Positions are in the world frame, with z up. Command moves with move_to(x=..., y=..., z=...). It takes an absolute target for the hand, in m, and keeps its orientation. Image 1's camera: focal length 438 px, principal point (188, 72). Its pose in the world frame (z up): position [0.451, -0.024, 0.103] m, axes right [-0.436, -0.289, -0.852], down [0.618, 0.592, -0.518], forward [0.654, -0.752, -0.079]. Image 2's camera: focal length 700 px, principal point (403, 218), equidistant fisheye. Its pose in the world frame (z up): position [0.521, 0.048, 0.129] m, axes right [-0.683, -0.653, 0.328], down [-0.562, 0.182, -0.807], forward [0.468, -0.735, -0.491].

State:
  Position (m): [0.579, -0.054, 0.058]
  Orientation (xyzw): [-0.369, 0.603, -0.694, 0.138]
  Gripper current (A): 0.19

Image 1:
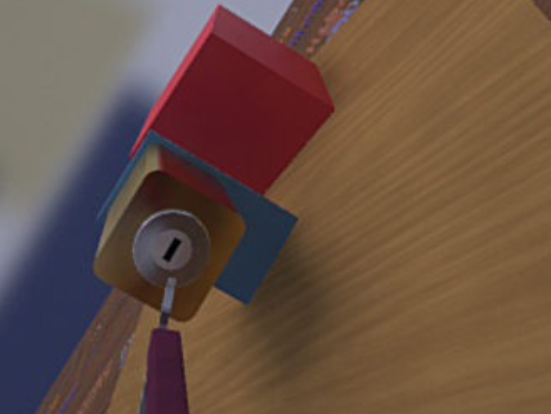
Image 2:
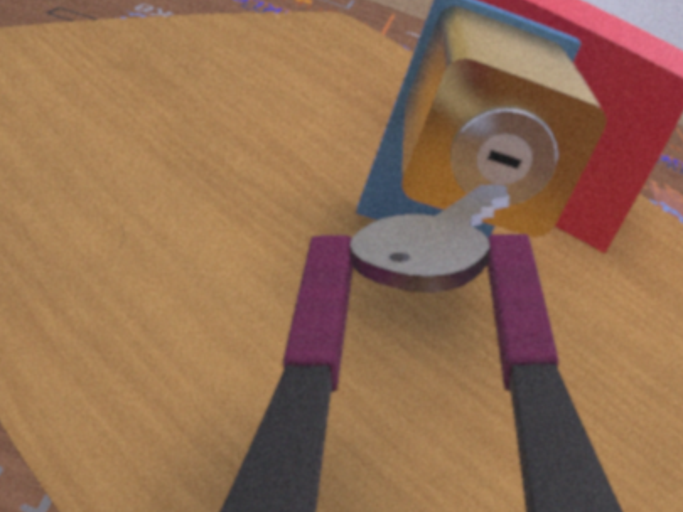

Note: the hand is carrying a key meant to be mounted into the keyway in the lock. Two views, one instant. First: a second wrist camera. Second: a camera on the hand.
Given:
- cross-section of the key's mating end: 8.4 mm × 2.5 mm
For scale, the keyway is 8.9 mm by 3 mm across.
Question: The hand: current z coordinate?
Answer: 0.058
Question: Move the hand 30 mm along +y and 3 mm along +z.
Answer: move_to(x=0.579, y=-0.024, z=0.061)
